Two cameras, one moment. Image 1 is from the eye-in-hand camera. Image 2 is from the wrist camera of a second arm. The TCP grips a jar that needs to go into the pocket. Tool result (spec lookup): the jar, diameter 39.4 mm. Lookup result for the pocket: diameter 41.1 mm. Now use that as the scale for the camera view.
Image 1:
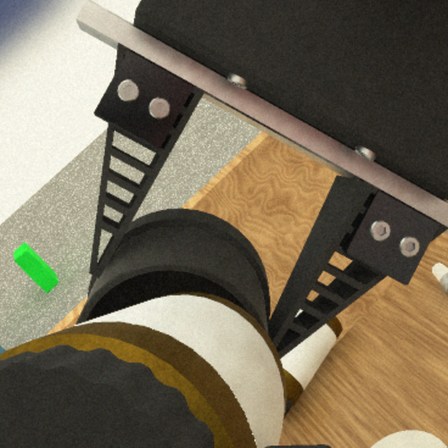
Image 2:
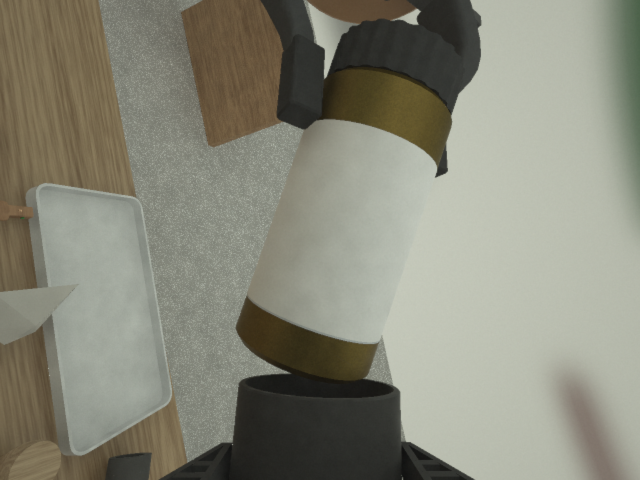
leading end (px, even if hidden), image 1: (193, 387)
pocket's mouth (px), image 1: (170, 358)
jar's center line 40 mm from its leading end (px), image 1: (147, 438)
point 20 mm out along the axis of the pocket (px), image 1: (161, 410)
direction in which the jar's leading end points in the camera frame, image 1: [0.17, 0.17, 0.97]
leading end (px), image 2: (300, 351)
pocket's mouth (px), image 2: (319, 383)
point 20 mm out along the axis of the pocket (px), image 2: (322, 311)
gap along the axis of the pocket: 8.3 mm
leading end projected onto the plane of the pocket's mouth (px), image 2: (298, 383)
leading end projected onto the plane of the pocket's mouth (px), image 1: (194, 367)
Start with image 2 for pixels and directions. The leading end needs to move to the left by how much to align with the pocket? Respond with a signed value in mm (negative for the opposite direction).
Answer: -5.8
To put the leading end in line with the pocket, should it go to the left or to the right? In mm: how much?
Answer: right, 5.8 mm
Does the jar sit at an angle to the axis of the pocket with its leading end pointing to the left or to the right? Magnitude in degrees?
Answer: left, 16°
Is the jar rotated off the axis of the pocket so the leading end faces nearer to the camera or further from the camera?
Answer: further
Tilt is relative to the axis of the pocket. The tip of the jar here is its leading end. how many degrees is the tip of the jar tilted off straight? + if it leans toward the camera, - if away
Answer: -14°
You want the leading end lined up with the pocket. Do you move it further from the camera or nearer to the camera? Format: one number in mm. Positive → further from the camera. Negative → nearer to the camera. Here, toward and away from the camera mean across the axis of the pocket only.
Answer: 0.9
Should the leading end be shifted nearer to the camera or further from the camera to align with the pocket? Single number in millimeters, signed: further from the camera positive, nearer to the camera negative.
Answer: 0.9
